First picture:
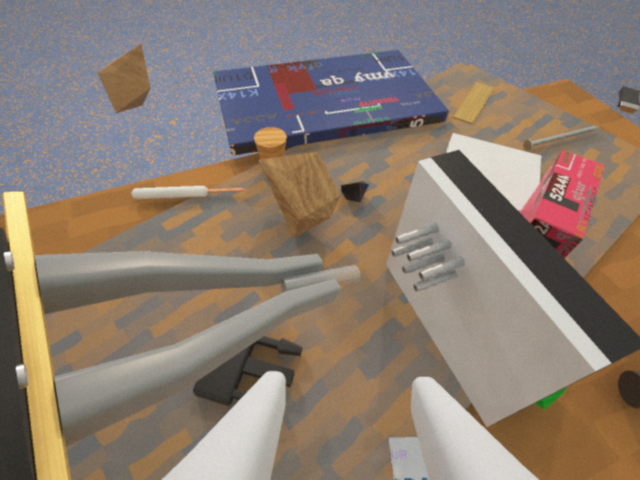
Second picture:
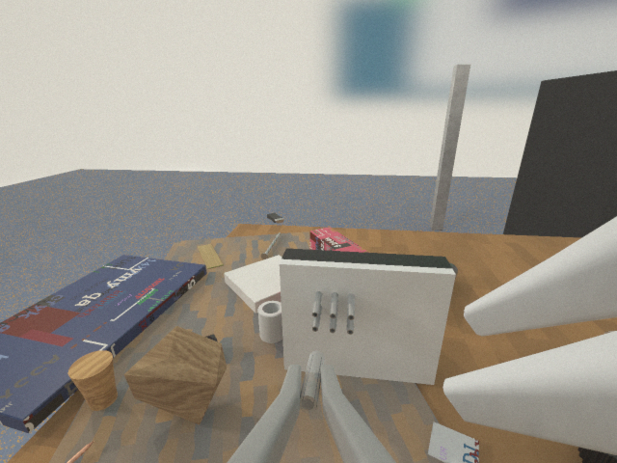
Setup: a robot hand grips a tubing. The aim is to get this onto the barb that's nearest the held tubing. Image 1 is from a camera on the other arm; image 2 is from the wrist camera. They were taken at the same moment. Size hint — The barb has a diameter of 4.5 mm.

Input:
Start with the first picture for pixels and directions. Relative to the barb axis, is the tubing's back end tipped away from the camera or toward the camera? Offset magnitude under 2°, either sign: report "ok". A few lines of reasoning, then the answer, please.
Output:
If it were straight, the tubing would be seen about 72° from end-on
It's seen about 59° from end-on
Its back end leans 72 - 59 = 13° toward the camera, so its leading end points away from the camera
Final answer: Toward
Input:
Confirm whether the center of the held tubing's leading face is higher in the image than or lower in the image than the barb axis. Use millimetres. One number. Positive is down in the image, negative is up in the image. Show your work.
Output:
Leading end at (356, 273), barb at (393, 253)
Gap along the axis ≈ 20.6 mm
Pushed straight on, it lands at (396, 259)
Its miss has a component of 6.8 px down in the image
Scale that way ≈ 2.17 px/mm
Offset = 6.8 / 2.17 = 3.1 mm
Final answer: 3.1
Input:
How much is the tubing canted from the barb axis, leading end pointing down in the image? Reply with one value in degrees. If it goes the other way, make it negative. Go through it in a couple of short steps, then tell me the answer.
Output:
Leading end at (356, 273)
30 mm back along its center line: (294, 285)
If it were straight, that would be at (292, 295)
The difference has a component of 8.8 px up in the image
At about 2.4 px/mm, that's 8.8 / 2.4 = 3.7 mm
Its back end leans asin(3.7 / 30) = 7° that way, so its leading end points down in the image
Final answer: 7
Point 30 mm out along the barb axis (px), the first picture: (334, 273)
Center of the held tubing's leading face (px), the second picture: (317, 357)
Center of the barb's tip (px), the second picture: (315, 329)
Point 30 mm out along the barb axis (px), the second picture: (308, 370)
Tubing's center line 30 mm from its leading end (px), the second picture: (309, 396)
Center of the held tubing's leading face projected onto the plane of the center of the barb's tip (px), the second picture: (320, 330)
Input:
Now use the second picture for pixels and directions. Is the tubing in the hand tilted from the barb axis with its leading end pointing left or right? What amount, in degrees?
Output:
Right, 2°
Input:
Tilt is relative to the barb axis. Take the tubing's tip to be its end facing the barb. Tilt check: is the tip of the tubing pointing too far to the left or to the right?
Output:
right
